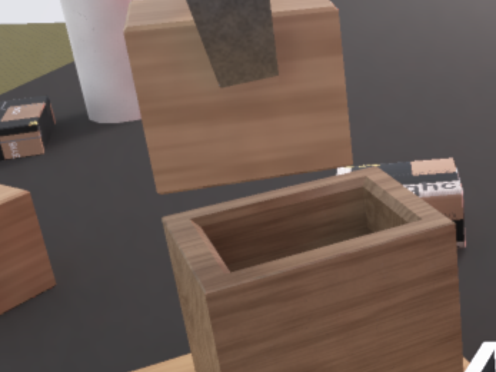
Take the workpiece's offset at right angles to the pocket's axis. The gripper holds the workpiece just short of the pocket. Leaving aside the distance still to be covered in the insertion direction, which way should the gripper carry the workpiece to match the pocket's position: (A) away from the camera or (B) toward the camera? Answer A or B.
B
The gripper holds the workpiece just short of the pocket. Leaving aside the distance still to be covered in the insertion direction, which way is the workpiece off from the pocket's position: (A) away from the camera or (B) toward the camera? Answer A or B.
A
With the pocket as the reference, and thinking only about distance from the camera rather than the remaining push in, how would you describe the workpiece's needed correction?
Closer to the camera
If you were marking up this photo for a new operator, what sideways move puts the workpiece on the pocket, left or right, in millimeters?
Right, 9.9 mm
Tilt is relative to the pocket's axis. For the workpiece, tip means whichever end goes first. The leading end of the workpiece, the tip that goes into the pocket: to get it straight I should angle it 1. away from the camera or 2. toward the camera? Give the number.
2
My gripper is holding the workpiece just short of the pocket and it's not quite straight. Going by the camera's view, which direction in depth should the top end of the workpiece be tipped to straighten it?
Away from the camera
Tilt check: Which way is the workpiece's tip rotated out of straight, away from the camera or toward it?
The tip is rotated 2° away from the camera.
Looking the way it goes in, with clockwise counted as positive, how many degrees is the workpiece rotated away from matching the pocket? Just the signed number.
+12
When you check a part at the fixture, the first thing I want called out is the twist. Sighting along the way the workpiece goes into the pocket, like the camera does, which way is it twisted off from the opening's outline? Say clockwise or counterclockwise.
clockwise
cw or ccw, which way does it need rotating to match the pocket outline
ccw
